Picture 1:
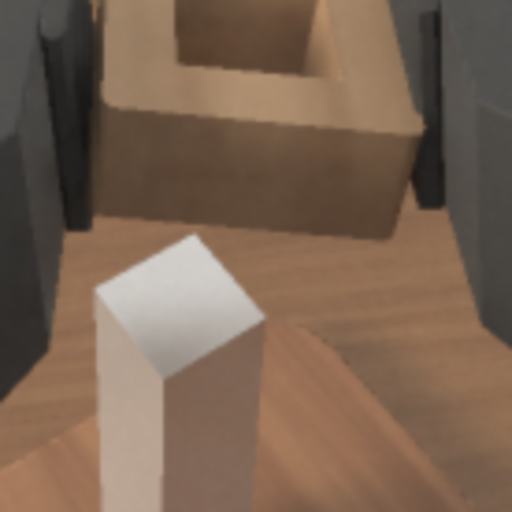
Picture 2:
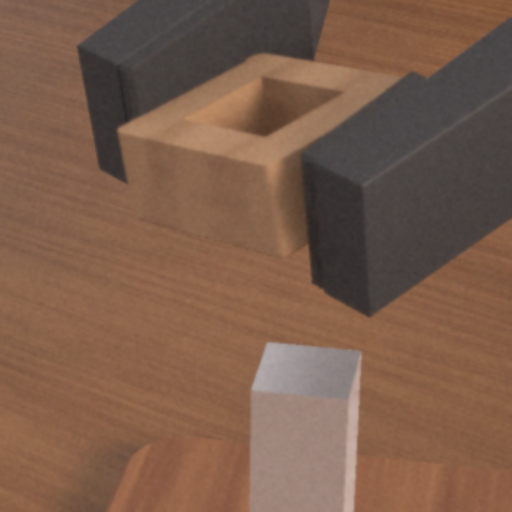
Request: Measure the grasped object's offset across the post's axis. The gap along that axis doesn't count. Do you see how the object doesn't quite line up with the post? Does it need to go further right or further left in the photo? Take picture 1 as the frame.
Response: It needs to go further left.
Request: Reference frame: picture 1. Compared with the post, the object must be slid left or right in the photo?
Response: Left
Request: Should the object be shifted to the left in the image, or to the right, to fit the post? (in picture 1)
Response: It should be shifted to the left.
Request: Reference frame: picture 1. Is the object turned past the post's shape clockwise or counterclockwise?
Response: clockwise
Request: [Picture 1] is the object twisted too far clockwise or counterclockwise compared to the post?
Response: clockwise
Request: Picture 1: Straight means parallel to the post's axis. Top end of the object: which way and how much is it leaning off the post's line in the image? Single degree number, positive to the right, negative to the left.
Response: 7°
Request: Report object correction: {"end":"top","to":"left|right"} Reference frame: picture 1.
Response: {"end":"top","to":"left"}
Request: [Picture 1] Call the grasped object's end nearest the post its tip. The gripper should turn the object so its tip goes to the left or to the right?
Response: So the tip goes to the right.
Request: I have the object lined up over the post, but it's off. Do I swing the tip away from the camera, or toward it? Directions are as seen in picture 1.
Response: Away from the camera.
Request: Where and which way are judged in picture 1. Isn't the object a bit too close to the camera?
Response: No
